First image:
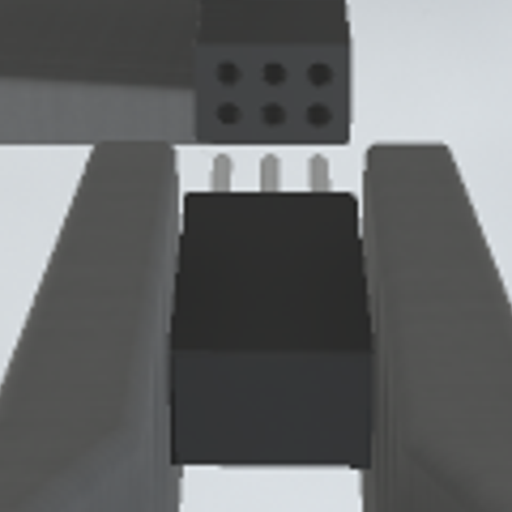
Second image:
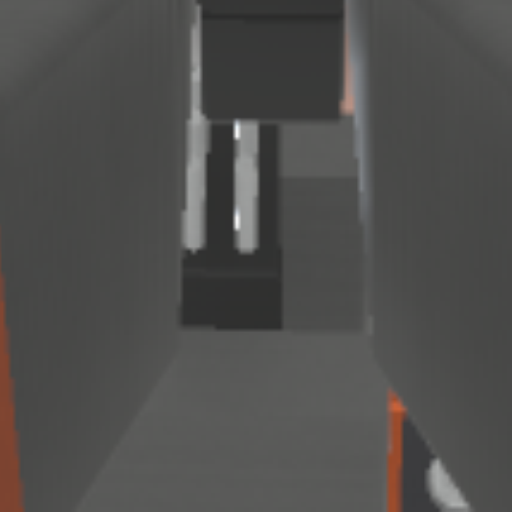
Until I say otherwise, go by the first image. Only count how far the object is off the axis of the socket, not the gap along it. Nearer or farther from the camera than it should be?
farther
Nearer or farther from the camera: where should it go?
nearer
